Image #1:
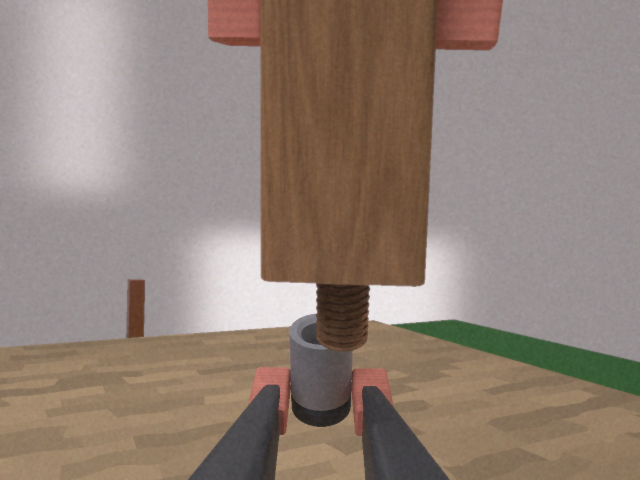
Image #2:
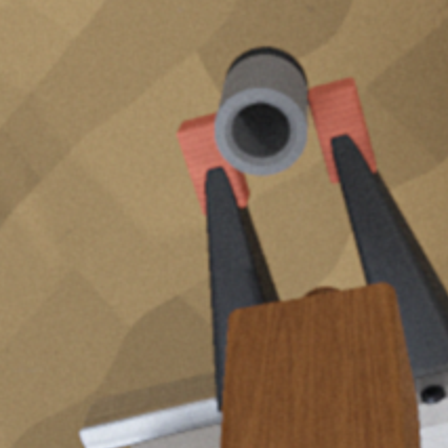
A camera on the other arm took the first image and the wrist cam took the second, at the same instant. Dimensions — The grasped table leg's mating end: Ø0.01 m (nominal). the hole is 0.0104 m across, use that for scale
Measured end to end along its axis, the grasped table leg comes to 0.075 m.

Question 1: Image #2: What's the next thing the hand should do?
Shift the grasped table leg 12.3 mm left and 25.1 mm closer to the camera. Then push it straight in.
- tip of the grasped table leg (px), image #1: x=341, y=337
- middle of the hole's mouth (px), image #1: x=321, y=330
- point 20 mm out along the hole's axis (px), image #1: x=321, y=258
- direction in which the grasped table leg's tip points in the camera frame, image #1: [0.00, 0.92, 0.38]
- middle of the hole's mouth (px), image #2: x=260, y=132
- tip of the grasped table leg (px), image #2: x=325, y=310
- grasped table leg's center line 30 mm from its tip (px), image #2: x=326, y=412
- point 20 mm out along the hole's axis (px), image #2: x=255, y=179
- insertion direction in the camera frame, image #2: [0.00, -0.46, 0.89]
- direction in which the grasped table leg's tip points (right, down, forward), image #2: [0.00, -0.44, 0.90]
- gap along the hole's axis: 16.8 mm
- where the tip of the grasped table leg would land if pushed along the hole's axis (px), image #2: x=324, y=263
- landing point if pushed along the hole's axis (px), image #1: x=340, y=407
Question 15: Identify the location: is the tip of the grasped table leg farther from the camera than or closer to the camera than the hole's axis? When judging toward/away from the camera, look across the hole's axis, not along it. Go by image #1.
closer
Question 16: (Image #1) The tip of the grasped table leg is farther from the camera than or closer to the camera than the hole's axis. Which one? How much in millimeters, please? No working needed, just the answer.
closer, 27.6 mm
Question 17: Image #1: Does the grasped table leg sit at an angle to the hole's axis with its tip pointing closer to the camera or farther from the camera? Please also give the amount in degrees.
closer, 1.5°
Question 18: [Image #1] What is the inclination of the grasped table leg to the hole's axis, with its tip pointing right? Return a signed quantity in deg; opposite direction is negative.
0.0
